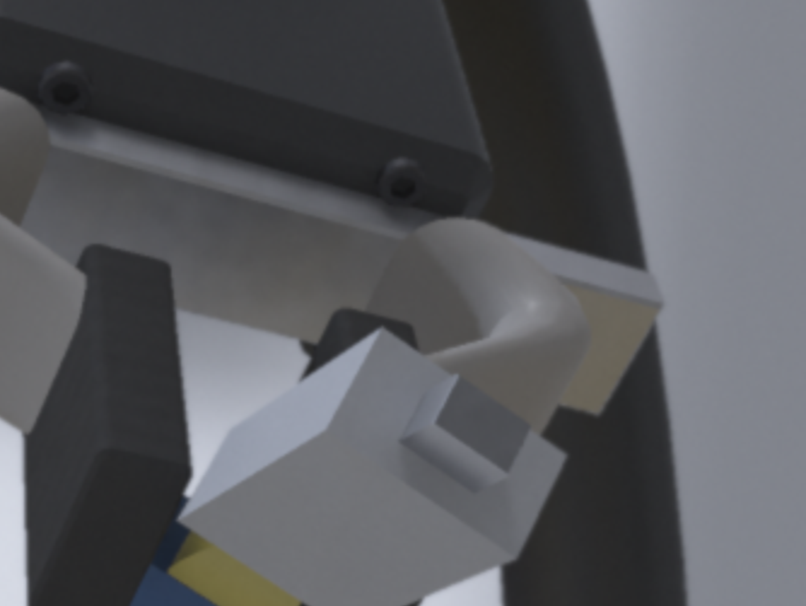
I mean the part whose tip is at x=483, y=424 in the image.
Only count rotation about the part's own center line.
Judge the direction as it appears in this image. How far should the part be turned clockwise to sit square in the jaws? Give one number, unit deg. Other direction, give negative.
-21
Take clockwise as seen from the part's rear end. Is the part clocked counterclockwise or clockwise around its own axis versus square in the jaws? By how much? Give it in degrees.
Counterclockwise, 21 deg
